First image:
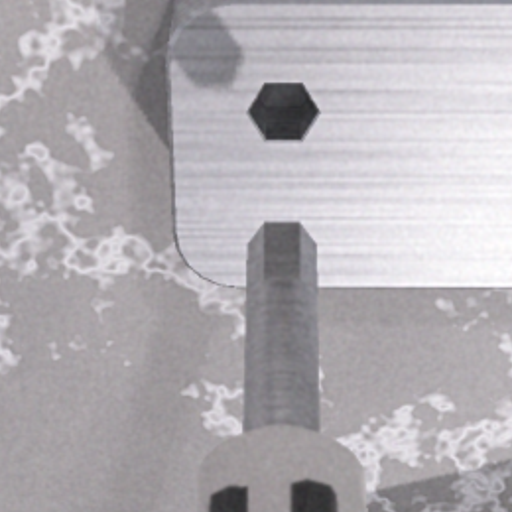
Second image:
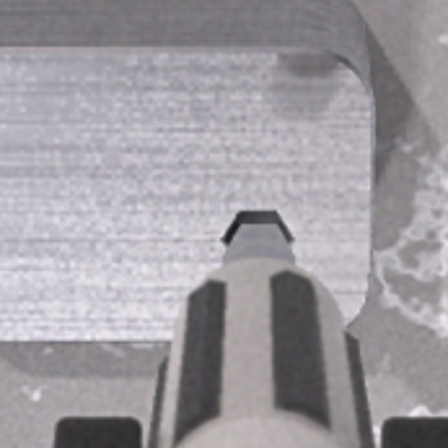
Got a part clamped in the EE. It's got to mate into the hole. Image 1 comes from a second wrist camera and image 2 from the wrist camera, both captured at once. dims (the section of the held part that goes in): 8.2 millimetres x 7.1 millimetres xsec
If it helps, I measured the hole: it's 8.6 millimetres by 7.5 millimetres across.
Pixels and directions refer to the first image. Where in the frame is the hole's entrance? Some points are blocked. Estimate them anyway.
[283, 112]

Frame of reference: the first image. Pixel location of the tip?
[282, 241]

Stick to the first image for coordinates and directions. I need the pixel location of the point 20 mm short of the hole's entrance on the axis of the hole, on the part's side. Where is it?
[283, 186]

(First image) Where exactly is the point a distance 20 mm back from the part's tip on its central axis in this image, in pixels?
[281, 367]

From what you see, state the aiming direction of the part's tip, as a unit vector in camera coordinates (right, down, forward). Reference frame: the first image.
[0.00, -0.74, 0.68]

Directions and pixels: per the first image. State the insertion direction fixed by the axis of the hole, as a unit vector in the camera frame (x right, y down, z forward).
[0.00, -0.55, 0.83]

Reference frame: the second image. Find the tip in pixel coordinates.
[259, 254]

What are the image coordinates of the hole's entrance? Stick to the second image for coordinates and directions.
[257, 239]

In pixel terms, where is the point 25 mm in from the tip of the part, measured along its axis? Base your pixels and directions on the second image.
[259, 313]

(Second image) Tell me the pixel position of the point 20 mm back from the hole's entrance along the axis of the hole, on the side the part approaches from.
[257, 322]

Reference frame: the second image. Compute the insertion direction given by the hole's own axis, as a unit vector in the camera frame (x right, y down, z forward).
[0.00, -0.29, 0.96]

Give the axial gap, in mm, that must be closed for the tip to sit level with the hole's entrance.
19 mm

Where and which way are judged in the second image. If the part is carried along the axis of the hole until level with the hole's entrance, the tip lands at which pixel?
[259, 181]

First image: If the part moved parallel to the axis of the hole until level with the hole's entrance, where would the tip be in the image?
[281, 170]

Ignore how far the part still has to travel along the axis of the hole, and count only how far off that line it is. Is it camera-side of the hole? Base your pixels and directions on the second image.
Yes.

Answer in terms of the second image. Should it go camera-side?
No.

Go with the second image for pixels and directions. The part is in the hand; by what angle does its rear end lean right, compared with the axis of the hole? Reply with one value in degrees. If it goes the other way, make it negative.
0

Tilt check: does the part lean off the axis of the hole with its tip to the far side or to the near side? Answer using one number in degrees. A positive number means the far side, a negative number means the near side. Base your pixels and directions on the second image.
14

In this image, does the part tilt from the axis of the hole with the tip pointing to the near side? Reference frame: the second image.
no

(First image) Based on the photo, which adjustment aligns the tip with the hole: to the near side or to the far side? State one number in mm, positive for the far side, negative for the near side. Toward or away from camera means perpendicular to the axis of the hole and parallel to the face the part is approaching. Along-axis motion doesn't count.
-8

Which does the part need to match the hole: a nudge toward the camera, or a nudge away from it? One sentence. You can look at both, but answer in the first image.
It needs a nudge toward the camera.

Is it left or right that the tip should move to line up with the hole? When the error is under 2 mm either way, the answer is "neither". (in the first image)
neither
